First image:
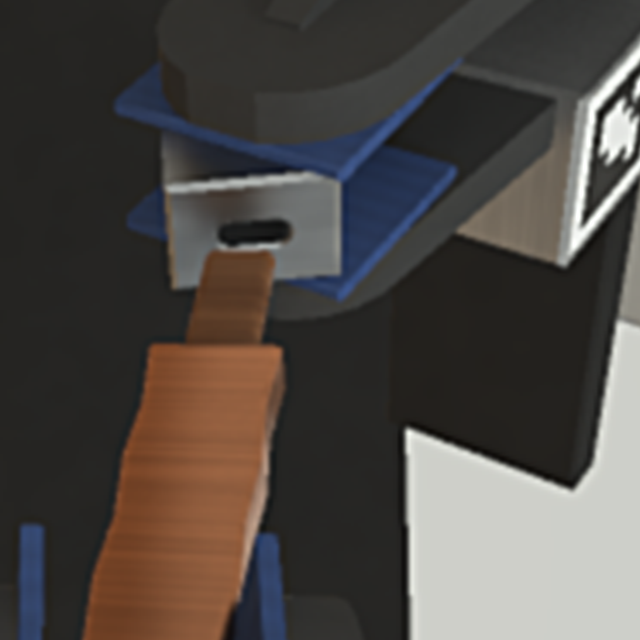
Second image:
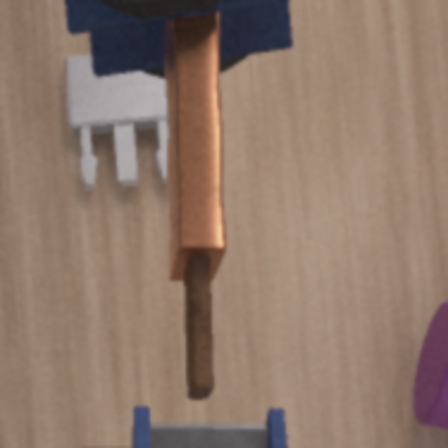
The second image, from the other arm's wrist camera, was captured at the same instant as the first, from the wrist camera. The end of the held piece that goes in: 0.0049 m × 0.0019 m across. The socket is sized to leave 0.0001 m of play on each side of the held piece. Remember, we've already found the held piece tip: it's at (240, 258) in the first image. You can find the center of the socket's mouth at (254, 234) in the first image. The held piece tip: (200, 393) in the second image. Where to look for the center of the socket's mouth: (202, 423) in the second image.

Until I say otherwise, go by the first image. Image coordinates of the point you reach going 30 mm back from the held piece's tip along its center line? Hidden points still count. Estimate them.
(170, 588)

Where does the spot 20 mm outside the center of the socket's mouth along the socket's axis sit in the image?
(274, 429)

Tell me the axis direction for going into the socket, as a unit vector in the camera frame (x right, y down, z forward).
[0.04, -0.73, 0.68]

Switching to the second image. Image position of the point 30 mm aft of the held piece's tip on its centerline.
(191, 58)

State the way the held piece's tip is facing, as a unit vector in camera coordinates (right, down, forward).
[0.01, 0.98, -0.19]

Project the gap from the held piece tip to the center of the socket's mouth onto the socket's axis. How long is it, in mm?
2.5 mm

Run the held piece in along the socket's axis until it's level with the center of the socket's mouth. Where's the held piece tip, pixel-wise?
(199, 424)

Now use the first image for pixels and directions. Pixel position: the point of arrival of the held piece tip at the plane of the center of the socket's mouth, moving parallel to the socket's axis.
(238, 237)

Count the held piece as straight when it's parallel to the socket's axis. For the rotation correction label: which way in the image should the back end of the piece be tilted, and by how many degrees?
Right, 11°

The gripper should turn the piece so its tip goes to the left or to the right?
So the tip goes to the left.
